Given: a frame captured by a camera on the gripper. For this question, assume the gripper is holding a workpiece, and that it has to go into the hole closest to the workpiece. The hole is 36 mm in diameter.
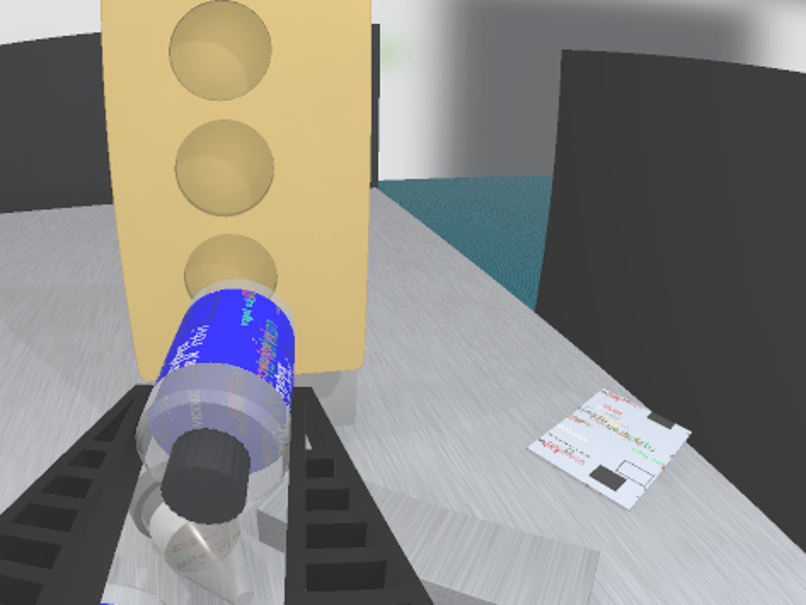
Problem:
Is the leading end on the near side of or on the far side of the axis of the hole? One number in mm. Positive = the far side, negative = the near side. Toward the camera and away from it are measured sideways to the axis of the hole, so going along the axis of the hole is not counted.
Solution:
-0.8
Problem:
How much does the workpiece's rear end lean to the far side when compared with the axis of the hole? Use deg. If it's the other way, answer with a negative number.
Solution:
1
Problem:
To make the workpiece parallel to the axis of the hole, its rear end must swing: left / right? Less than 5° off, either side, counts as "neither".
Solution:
Right
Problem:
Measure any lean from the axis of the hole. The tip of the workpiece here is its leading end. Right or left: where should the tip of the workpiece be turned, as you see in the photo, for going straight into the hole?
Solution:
left
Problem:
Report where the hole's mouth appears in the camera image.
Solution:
(230, 278)
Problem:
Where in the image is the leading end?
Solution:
(239, 327)
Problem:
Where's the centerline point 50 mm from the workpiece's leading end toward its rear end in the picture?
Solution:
(217, 427)
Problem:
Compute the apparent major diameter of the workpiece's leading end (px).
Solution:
98 px
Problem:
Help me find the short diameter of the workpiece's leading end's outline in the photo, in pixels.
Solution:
85 px
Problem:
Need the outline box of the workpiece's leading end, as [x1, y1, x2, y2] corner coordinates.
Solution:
[191, 282, 288, 368]
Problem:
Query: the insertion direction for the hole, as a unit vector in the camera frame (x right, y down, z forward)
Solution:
[-0.12, -0.33, 0.94]
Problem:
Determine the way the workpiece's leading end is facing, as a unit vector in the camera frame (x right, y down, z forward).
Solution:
[-0.01, -0.34, 0.94]
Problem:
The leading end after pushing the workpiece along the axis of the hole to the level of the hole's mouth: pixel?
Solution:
(239, 276)
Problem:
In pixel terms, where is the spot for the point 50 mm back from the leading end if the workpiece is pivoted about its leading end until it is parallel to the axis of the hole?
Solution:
(241, 427)
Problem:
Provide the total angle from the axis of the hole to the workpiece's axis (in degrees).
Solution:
6°
